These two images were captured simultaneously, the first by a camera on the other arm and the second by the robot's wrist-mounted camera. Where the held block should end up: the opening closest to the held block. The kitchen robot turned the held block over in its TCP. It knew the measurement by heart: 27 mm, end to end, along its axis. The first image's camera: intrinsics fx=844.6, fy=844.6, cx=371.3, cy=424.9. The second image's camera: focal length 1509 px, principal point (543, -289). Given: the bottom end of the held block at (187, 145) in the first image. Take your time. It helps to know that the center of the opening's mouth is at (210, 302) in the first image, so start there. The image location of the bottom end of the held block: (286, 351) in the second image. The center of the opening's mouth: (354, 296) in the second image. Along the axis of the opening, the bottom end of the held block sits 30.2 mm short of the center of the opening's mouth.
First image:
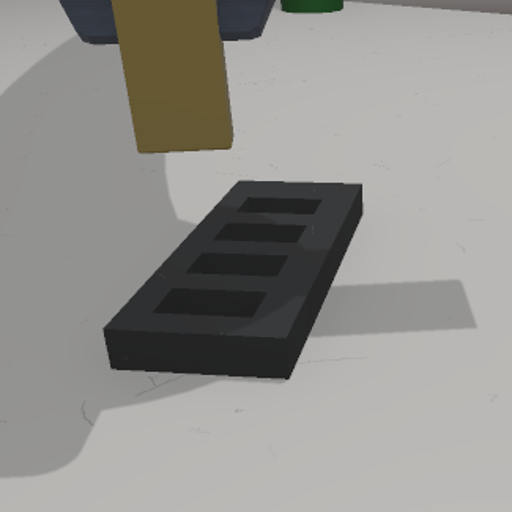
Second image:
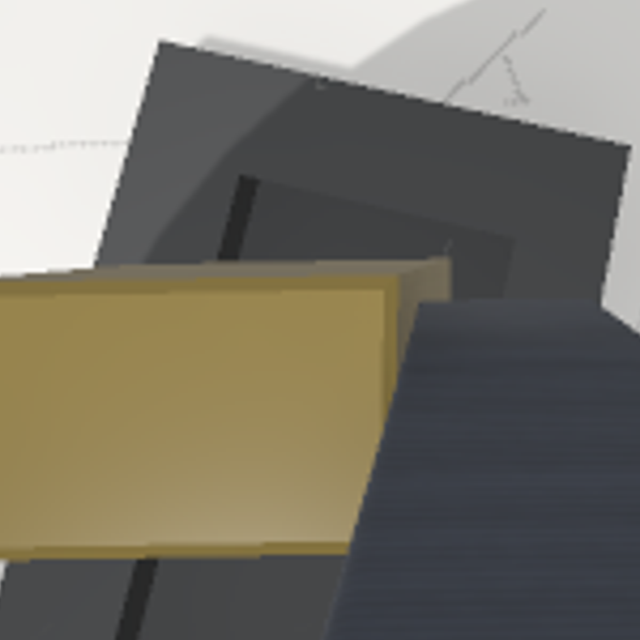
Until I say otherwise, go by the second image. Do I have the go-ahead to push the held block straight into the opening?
Not yet. Roll the held block 13° clockwise, as seen from its back end. Then guide it straight in.

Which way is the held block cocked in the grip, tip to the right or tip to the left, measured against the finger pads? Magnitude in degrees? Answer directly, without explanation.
1° left

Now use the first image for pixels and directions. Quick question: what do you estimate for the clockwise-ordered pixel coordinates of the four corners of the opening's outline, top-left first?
(172, 287), (267, 292), (252, 317), (151, 312)

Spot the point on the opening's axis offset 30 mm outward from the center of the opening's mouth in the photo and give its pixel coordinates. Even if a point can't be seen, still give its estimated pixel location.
(191, 148)

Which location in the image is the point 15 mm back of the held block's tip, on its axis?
(174, 56)

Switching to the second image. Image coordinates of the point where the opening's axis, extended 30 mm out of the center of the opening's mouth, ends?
(272, 324)

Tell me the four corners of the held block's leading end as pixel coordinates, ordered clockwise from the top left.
(136, 273), (441, 268), (441, 431), (126, 437)

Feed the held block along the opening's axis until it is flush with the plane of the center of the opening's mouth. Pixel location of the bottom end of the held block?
(366, 314)

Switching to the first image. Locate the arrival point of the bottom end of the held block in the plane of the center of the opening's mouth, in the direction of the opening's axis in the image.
(207, 299)
